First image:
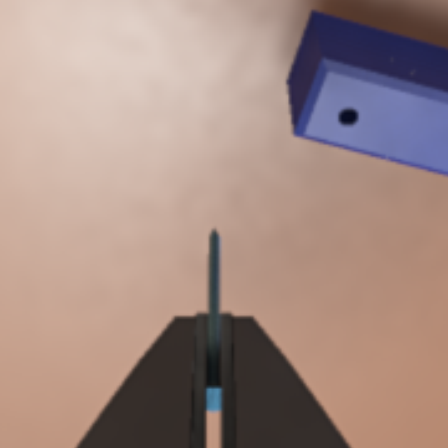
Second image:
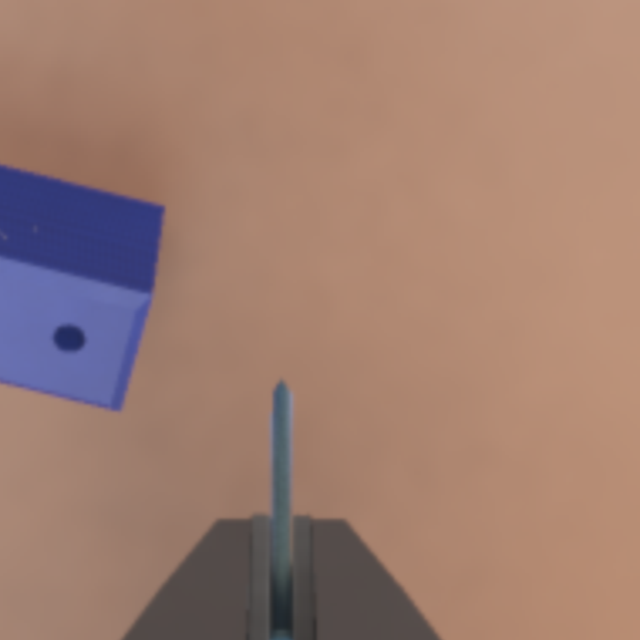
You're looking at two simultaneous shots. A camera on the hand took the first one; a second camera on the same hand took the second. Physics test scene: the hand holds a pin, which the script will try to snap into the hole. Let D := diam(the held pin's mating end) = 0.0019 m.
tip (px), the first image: (214, 228)
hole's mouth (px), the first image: (348, 117)
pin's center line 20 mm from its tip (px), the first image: (213, 299)
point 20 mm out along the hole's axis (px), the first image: (361, 169)
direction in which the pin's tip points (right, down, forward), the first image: [-0.03, -0.46, 0.89]
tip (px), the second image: (281, 379)
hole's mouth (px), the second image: (69, 338)
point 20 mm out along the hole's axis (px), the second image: (49, 428)
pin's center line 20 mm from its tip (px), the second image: (281, 496)
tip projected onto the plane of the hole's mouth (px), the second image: (279, 270)
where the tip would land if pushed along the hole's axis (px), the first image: (216, 157)
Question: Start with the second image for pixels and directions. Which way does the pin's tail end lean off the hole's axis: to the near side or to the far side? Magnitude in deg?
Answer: far side, 1.6°
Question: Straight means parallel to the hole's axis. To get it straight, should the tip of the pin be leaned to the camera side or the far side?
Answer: Lean it 1.6° to the far side.
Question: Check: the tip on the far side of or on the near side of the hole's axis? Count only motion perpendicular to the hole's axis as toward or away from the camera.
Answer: near side
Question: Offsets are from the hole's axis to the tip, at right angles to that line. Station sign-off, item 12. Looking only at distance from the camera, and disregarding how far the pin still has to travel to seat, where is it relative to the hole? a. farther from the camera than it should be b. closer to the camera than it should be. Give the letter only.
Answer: b
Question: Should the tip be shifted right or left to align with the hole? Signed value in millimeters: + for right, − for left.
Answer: -24.1
